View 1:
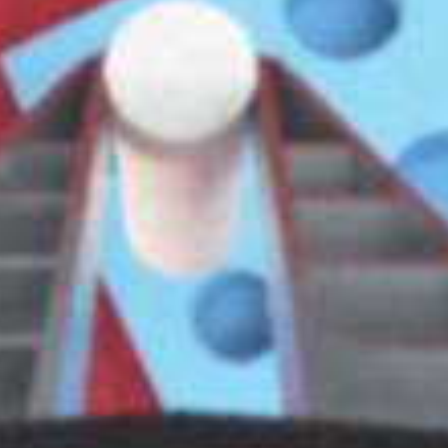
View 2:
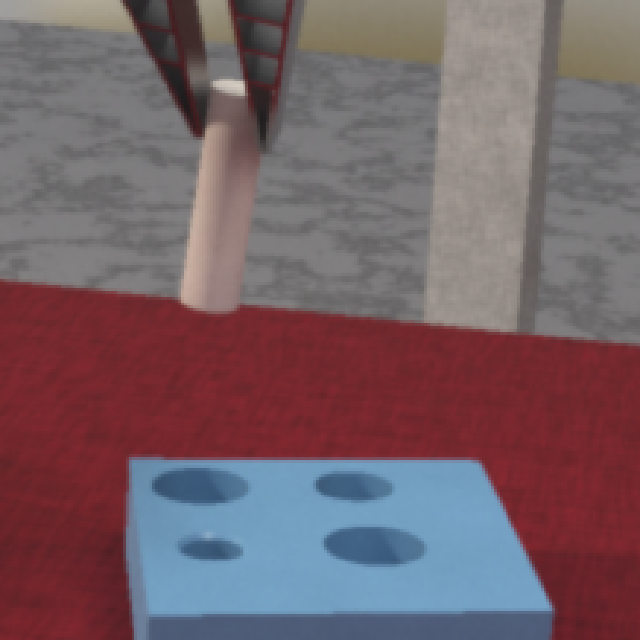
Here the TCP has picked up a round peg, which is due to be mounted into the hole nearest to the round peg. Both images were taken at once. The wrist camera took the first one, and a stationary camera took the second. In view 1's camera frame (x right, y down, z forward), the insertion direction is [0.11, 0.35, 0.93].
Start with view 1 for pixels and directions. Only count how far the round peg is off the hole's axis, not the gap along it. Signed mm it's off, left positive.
4 mm

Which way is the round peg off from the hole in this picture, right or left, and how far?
Left, 4 mm

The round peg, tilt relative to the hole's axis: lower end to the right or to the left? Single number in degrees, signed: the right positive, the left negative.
-6

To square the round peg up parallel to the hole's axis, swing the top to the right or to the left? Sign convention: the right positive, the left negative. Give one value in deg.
-6

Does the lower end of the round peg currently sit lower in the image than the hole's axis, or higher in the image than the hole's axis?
Lower

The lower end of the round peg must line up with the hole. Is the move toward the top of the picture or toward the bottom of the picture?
Up

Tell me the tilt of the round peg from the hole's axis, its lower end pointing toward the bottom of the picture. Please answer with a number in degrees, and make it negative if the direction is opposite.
0
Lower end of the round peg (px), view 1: (182, 223)
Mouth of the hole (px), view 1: (240, 312)
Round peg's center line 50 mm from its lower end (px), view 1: (181, 98)
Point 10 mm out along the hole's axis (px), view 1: (236, 300)
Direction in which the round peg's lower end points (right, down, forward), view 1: [0.01, 0.35, 0.94]
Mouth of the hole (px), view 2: (212, 546)
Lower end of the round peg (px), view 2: (209, 302)
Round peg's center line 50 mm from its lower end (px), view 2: (236, 121)
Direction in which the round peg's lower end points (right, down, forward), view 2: [-0.19, 0.94, 0.29]
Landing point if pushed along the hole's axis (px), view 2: (197, 547)
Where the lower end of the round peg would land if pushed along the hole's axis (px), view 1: (221, 326)
